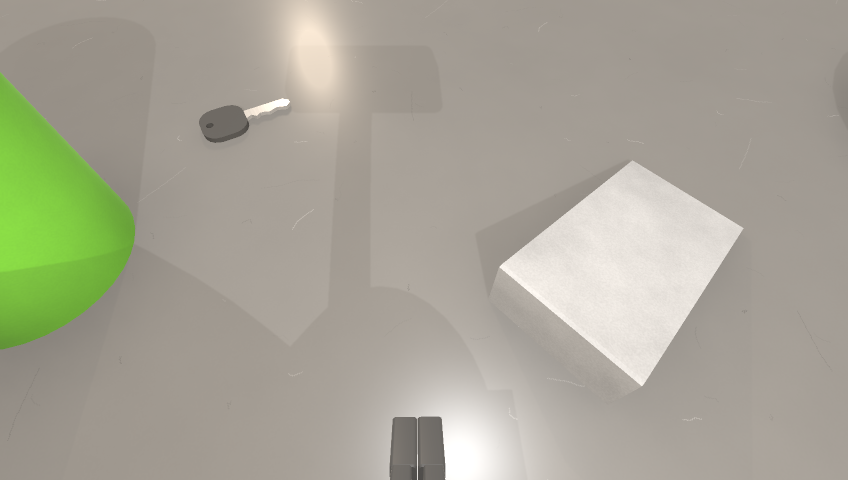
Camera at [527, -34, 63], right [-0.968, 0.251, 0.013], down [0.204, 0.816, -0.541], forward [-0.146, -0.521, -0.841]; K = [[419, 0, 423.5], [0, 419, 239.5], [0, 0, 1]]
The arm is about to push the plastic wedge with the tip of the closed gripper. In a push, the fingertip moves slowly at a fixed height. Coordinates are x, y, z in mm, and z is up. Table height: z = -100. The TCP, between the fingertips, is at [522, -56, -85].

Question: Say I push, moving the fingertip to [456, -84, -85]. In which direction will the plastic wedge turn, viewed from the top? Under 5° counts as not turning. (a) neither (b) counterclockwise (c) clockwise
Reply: a

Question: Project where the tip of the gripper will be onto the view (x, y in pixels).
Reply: [565, 305]

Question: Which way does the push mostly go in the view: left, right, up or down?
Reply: right

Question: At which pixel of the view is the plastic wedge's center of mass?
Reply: [610, 274]

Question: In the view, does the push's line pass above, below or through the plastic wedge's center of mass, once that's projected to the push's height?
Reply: Through it
